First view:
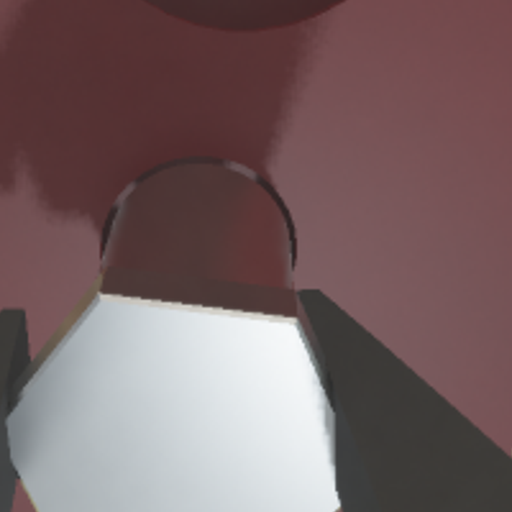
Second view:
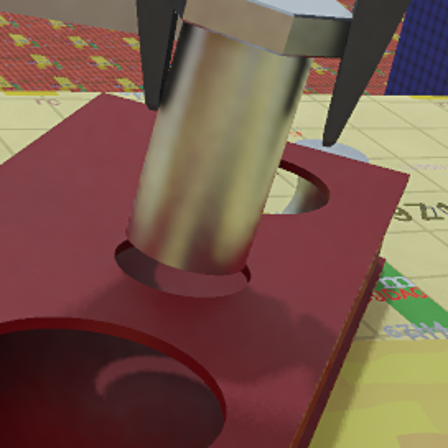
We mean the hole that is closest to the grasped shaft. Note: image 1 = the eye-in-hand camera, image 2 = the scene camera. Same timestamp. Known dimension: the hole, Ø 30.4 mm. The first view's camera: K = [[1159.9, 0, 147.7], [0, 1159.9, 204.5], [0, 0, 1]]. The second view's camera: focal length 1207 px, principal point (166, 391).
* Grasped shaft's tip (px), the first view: (199, 249)
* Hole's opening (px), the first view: (198, 251)
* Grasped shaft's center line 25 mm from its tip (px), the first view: (191, 324)
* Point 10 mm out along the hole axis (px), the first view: (202, 274)
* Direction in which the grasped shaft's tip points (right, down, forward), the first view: [0.08, -0.35, 0.93]
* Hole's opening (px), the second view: (182, 264)
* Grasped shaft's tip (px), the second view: (186, 245)
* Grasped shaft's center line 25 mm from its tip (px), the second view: (219, 136)
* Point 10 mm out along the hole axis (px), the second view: (190, 222)
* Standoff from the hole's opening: 5 mm
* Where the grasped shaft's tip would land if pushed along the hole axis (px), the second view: (181, 268)
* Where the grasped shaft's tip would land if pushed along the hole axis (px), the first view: (197, 237)
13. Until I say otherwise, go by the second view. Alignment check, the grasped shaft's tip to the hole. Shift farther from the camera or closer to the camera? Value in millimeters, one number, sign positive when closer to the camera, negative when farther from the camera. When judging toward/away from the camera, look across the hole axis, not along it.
-2
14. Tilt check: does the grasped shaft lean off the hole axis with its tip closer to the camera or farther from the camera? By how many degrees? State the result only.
2.8° closer
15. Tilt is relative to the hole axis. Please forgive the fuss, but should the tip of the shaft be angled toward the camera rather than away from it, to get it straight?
No
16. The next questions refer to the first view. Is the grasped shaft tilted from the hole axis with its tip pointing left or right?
Right
